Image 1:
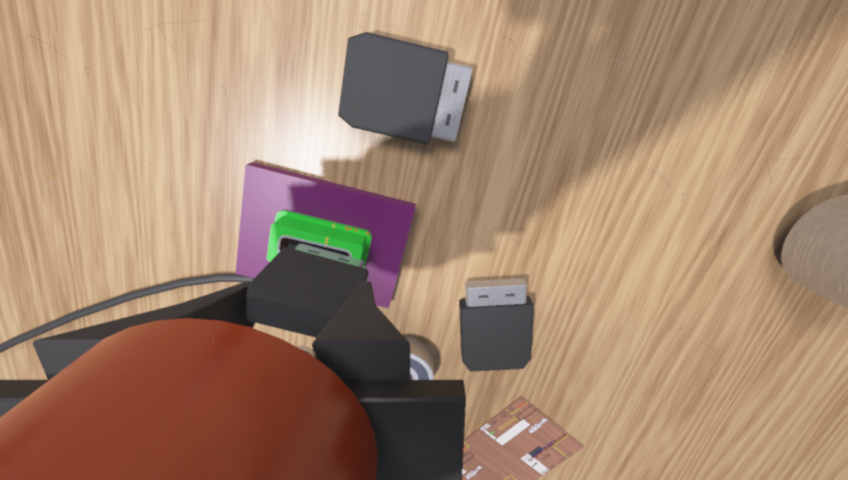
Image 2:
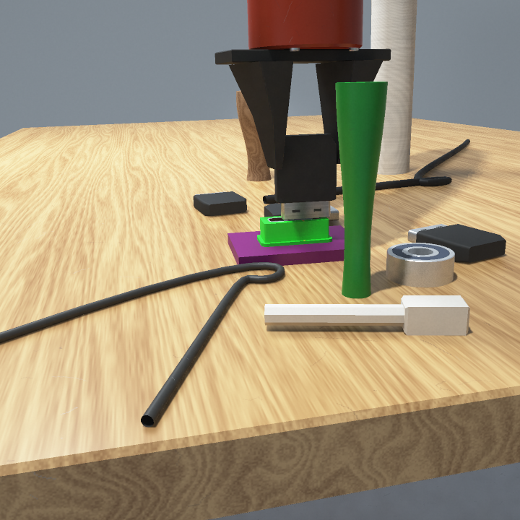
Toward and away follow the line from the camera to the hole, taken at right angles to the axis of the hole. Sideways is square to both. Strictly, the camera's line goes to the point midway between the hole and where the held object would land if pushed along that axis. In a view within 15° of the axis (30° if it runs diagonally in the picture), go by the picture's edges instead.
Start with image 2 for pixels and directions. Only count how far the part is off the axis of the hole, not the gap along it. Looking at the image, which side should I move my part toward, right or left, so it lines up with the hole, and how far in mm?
Left, 6.7 mm
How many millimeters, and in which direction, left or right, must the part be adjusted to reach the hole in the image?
6.7 mm, left
